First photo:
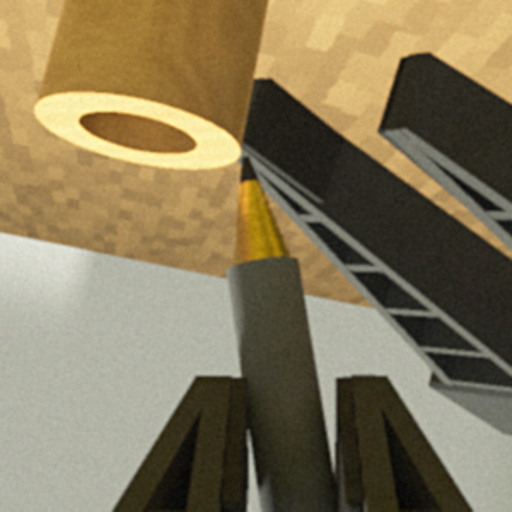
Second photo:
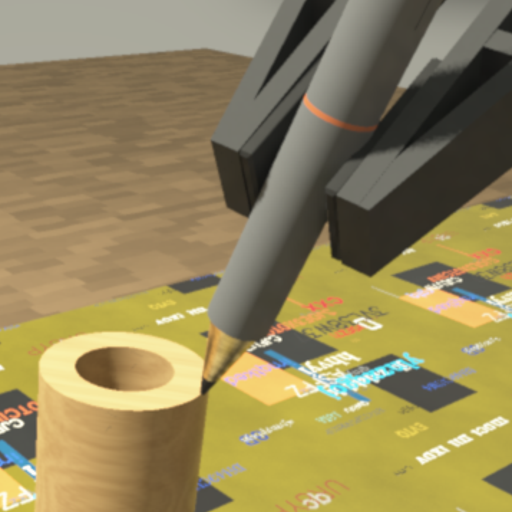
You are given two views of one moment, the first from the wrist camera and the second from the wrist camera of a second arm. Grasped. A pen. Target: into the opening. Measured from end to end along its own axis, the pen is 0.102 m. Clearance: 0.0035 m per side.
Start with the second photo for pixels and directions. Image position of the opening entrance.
(124, 368)

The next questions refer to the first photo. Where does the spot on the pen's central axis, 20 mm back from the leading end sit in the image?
(268, 304)

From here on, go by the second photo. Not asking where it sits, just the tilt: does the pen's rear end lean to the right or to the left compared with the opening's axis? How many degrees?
15° right

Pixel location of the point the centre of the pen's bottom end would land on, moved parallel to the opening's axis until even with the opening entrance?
(201, 399)

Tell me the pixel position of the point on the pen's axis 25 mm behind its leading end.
(265, 265)

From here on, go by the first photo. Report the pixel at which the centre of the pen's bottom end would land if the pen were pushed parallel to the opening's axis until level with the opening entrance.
(247, 149)

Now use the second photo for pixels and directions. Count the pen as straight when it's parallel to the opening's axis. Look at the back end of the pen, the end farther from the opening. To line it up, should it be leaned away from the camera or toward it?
Away

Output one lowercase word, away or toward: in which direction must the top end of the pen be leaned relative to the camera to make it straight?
away

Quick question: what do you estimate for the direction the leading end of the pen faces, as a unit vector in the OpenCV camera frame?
[-0.25, 0.74, 0.63]

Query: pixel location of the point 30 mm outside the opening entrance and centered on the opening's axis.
(137, 192)

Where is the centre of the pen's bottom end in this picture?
(202, 393)

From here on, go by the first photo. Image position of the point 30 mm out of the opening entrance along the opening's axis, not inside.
(87, 354)

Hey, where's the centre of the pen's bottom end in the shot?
(245, 157)

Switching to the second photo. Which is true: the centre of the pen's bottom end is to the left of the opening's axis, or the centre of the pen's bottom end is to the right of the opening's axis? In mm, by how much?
13 mm right

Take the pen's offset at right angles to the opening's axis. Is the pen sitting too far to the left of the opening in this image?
No

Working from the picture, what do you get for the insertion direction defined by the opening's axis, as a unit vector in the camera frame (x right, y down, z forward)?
[-0.03, 0.90, 0.44]

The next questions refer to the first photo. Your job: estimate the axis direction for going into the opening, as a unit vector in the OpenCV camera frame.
[0.17, -0.92, 0.35]

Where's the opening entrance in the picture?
(138, 133)

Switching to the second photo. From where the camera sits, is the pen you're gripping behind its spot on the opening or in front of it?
In front

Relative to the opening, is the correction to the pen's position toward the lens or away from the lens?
Away from the lens

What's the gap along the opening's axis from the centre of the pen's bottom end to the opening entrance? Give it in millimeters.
1 mm

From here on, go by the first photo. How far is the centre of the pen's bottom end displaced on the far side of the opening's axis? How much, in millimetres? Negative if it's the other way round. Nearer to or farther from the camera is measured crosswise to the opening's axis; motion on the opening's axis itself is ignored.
-3

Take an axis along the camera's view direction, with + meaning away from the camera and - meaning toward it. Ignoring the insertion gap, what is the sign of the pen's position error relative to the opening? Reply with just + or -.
-
